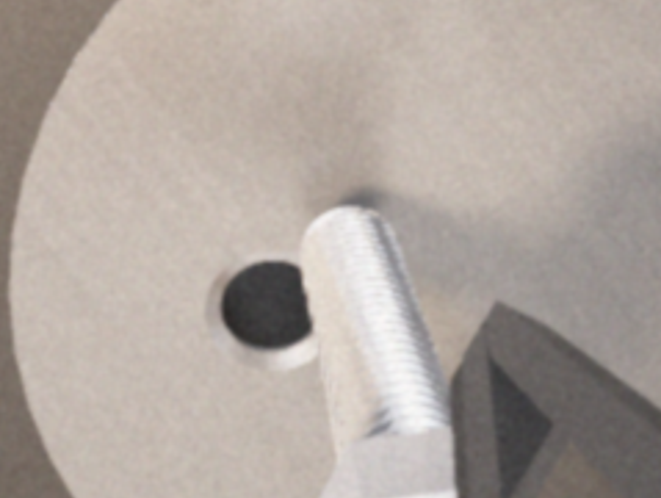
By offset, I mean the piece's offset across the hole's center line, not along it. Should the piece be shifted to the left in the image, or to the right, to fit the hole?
It should be shifted to the left.

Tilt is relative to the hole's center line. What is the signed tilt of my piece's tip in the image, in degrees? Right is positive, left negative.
-3°

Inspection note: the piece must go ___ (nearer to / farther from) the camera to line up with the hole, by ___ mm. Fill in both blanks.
Farther from, 9.6 mm

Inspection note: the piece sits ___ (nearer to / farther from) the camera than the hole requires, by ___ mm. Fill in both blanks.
Nearer to, 9.6 mm
